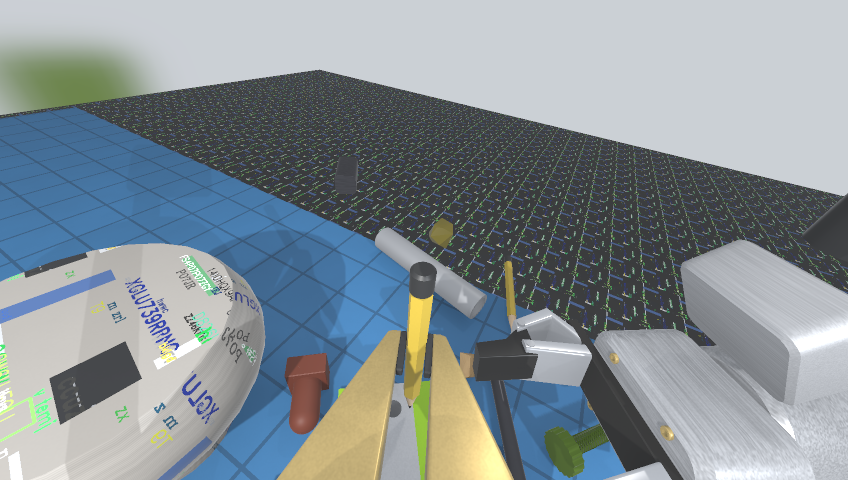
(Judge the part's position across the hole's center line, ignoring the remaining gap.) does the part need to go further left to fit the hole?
yes
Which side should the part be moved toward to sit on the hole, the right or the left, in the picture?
left
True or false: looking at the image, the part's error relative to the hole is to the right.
True
